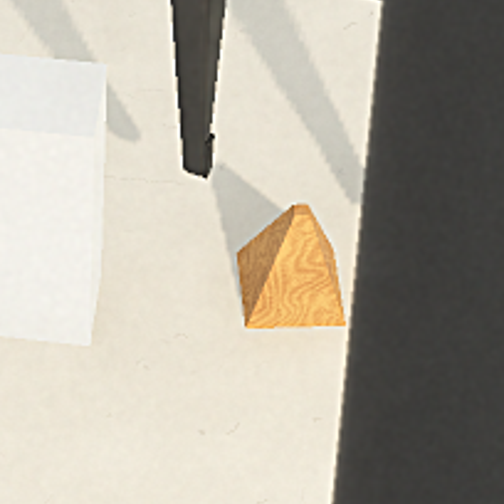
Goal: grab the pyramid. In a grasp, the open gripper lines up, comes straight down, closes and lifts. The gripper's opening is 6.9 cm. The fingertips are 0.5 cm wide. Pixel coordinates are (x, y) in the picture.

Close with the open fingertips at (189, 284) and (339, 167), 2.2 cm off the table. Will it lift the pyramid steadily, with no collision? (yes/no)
no
